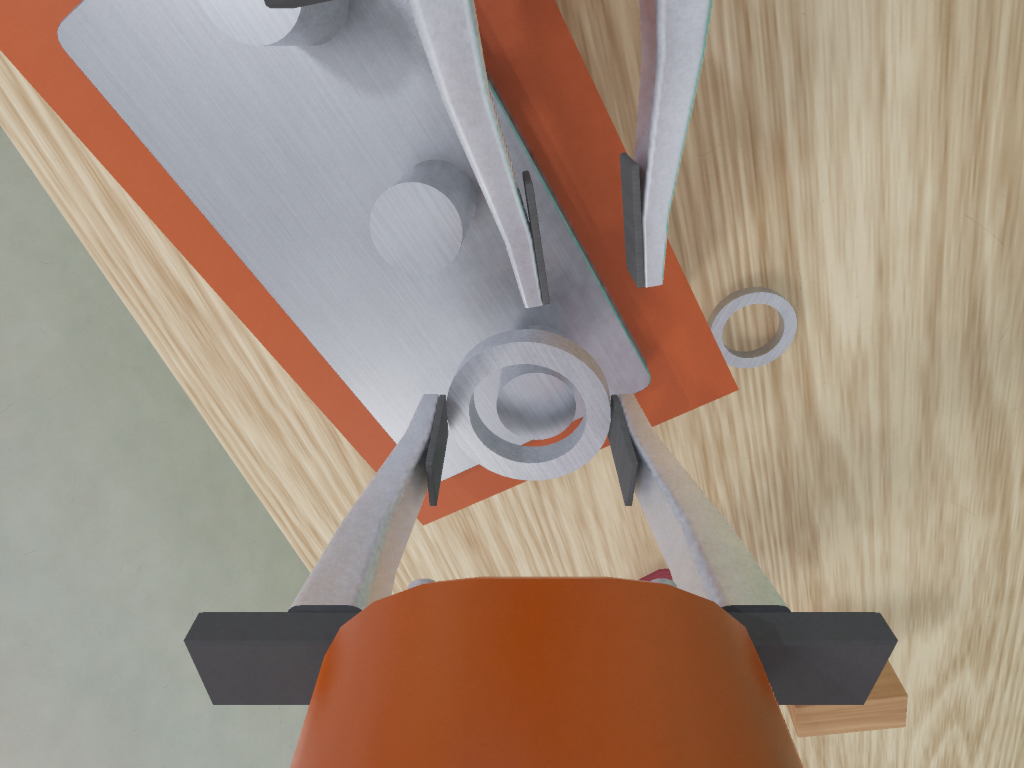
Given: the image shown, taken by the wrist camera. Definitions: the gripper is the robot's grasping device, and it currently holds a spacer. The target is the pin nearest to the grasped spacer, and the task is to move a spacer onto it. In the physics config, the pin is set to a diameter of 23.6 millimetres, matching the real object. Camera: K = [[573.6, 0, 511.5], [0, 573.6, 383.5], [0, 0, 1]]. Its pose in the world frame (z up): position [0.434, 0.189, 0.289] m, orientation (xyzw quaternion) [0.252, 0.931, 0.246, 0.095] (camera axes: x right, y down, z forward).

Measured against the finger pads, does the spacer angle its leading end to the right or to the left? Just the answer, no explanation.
Right
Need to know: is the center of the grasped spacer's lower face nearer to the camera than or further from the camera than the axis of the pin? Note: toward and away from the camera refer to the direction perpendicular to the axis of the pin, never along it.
Nearer
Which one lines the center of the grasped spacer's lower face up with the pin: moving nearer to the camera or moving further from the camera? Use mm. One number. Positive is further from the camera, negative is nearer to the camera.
6.8
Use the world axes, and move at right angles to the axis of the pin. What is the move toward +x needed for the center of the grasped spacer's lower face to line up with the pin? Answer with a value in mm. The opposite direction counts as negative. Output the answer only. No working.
2.0
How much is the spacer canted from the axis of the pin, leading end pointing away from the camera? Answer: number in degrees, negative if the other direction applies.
0
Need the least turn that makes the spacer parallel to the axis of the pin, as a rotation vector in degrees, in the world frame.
[-2, -3, 0]
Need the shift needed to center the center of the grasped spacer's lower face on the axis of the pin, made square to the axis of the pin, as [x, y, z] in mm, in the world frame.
[2.0, 6.8, 0.0]
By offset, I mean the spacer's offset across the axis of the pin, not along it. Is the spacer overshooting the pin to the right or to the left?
left
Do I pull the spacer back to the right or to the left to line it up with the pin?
right
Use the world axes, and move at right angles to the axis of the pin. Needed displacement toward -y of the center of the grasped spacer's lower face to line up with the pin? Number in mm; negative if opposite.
-6.8
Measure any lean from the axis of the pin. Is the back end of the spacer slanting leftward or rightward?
It slants leftward.
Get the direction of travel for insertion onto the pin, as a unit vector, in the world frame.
[0.00, 0.00, -1.00]
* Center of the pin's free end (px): (536, 407)
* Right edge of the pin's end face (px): (575, 409)
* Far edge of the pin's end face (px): (534, 439)
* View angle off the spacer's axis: 32°
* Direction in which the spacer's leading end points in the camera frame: [0.11, -0.50, 0.86]
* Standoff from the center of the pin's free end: 7.3 mm
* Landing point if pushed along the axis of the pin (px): (530, 387)
